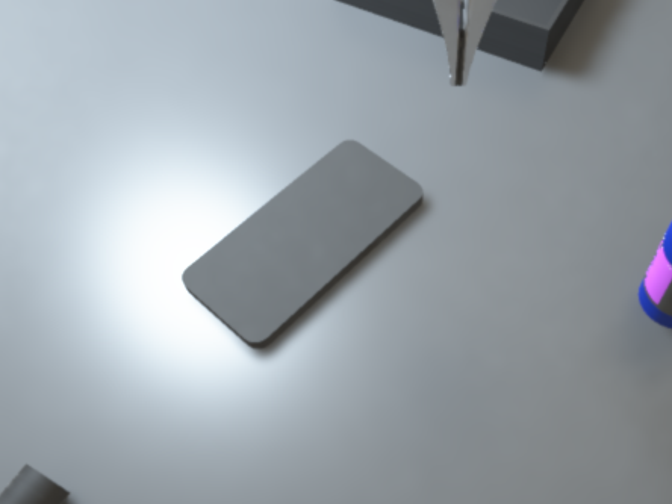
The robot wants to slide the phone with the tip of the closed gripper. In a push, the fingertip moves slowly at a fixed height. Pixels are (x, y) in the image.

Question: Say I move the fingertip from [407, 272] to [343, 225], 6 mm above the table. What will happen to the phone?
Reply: It slides, and turns counterclockwise by about 15° (seen from above).
